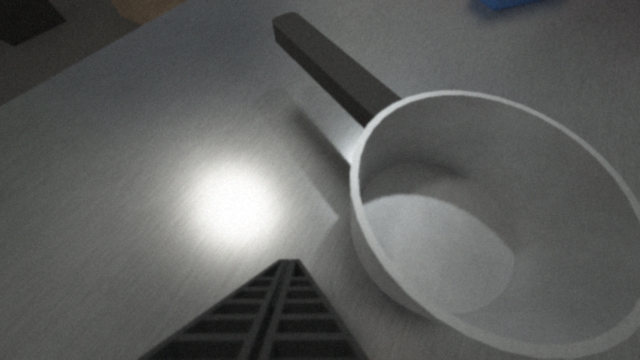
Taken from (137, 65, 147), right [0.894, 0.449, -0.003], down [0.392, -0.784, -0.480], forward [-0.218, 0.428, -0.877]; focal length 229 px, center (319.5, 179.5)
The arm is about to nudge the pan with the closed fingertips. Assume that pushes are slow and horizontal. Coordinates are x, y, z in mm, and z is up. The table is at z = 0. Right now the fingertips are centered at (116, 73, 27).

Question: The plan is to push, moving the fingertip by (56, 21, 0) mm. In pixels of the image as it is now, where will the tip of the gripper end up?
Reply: (412, 281)

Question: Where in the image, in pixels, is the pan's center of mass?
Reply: (436, 202)

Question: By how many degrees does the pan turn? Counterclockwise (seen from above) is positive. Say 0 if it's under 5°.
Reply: 19
